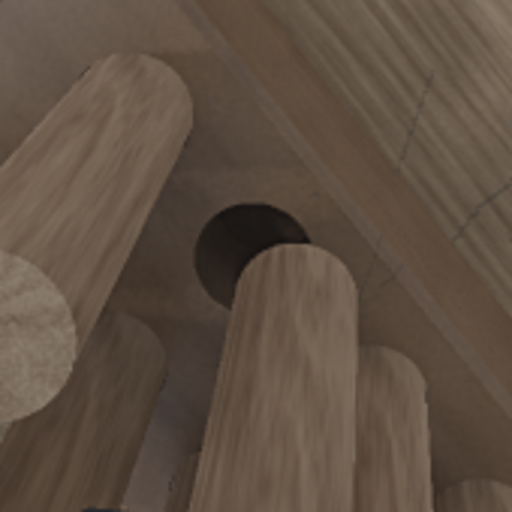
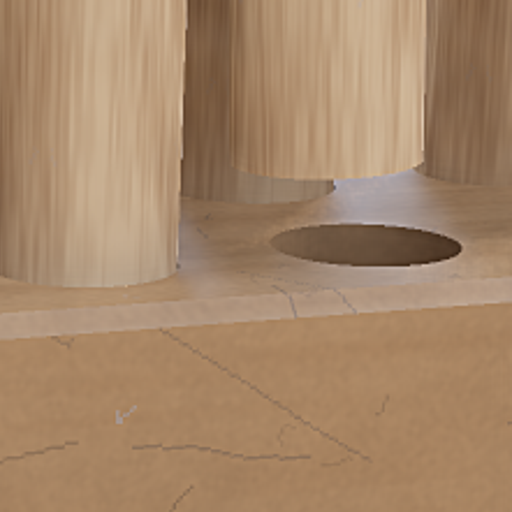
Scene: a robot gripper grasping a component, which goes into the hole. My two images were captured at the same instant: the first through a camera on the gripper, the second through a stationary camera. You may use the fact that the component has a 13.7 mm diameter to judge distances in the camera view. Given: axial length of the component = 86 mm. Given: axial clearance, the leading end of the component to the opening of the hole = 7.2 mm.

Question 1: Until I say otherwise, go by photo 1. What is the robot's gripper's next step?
Shift the component 5.7 mm left and 0.9 mm closer to the camera. Then push it straight in.
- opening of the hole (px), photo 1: (253, 259)
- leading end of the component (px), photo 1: (296, 300)
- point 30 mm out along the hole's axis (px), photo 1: (226, 367)
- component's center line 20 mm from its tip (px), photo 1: (286, 383)
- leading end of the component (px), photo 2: (325, 159)
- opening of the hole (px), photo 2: (365, 244)
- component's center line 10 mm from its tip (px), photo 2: (326, 20)
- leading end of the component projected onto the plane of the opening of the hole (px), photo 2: (320, 258)
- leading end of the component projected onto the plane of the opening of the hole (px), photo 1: (300, 276)
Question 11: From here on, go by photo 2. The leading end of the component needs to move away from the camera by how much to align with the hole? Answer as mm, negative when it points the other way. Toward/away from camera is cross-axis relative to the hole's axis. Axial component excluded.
4.8
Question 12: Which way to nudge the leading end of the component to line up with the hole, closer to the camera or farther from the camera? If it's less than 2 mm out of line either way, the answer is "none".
farther
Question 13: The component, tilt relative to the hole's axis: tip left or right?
right
